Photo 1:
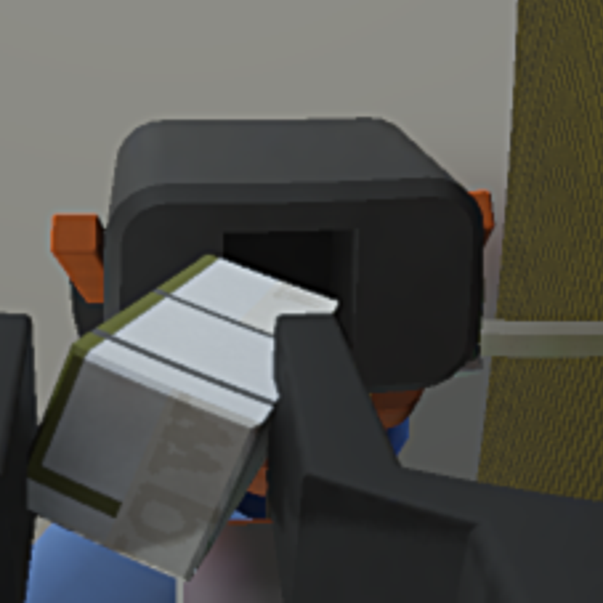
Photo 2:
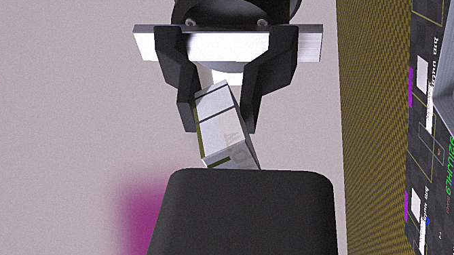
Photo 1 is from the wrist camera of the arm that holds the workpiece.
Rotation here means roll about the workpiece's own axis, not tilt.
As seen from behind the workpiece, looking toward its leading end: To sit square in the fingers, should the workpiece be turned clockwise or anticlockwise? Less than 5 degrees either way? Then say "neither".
anticlockwise
